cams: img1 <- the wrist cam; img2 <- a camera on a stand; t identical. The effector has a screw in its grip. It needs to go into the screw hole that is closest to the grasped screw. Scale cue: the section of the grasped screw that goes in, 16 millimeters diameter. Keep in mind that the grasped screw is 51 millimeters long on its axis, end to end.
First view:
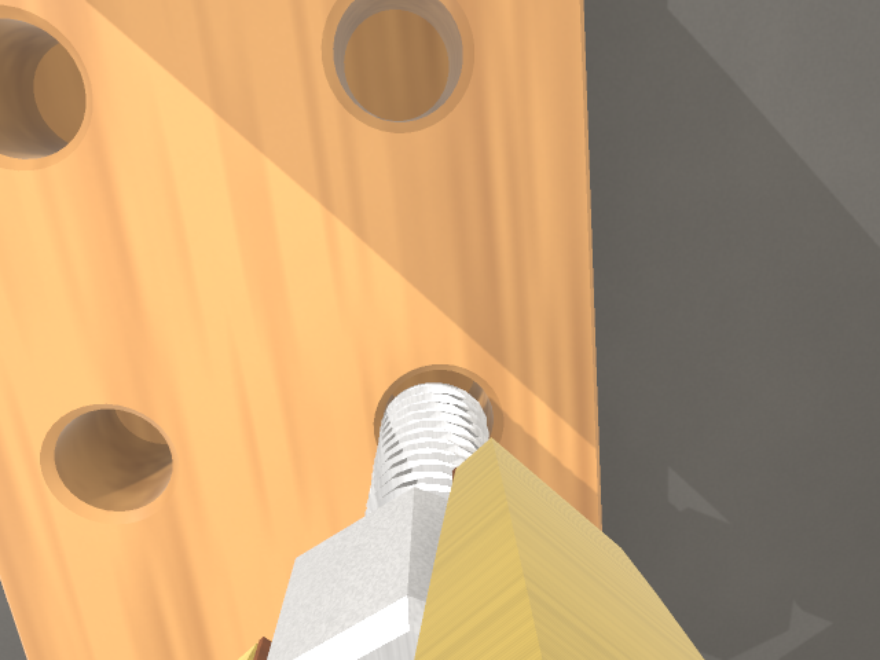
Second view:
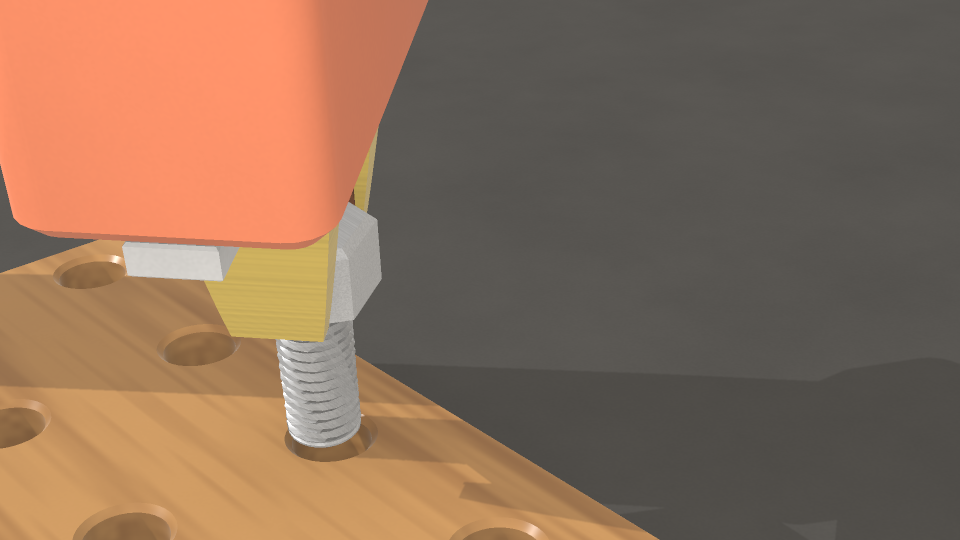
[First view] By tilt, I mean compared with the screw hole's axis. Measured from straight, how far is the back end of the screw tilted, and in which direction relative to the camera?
5°, away from the camera

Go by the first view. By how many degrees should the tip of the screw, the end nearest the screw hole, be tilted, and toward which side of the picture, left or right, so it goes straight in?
5° to the left

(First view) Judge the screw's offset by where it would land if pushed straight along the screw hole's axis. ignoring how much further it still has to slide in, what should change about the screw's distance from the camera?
make it farther

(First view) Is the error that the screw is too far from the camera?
No

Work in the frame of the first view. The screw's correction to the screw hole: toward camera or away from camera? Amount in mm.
Away from camera, 1 mm.

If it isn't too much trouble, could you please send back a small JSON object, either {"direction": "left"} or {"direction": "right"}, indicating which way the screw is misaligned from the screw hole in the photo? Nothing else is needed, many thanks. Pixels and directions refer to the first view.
{"direction": "left"}

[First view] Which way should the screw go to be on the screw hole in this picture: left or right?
right

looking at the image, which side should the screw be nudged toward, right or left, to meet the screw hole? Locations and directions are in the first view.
right
